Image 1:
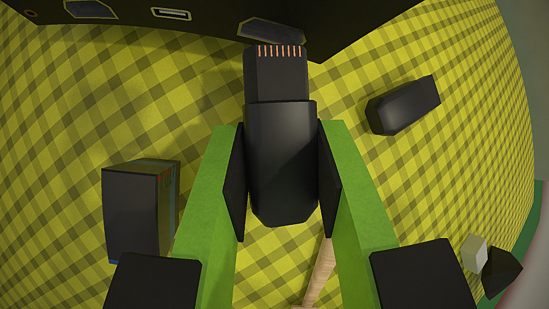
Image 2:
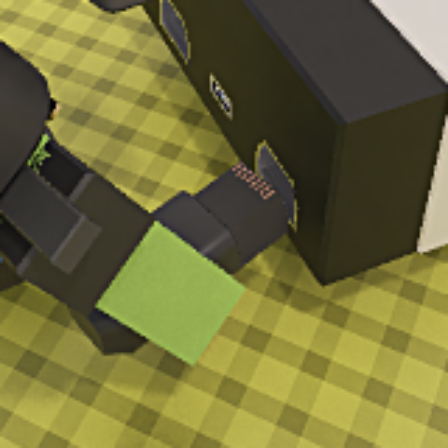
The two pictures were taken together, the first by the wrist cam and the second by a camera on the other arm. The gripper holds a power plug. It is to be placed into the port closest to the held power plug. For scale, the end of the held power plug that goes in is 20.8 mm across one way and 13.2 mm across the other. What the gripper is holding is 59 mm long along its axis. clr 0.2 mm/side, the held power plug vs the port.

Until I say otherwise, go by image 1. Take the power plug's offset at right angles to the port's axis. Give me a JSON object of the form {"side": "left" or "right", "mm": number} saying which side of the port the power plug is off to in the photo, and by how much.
{"side": "right", "mm": 2}

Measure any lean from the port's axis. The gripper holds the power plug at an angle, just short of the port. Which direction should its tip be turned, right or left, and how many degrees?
Right, 14.2 degrees

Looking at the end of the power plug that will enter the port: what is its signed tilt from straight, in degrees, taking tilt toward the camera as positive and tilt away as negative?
8.8°

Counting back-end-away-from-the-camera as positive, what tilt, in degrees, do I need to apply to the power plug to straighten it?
-8.8 degrees
